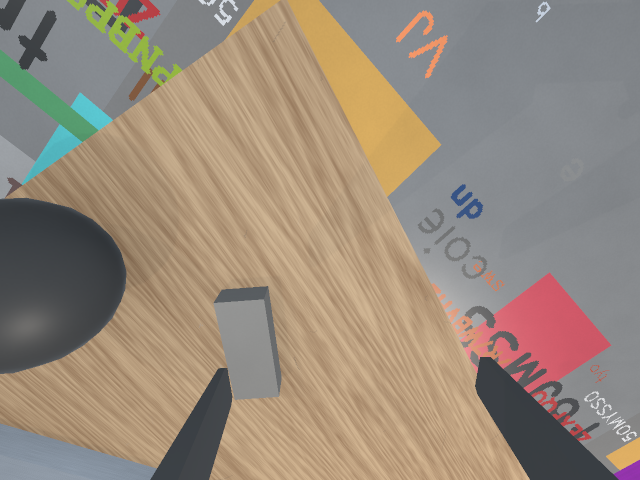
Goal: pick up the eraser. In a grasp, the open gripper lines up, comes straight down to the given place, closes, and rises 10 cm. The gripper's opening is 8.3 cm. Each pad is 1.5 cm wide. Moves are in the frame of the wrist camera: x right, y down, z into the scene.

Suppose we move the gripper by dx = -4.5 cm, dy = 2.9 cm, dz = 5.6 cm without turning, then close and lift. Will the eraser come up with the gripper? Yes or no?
Yes

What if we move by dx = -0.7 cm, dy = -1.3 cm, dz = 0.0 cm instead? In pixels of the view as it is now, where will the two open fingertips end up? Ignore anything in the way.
[209, 342] and [456, 331]

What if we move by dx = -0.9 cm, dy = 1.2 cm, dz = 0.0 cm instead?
[204, 417] and [451, 406]
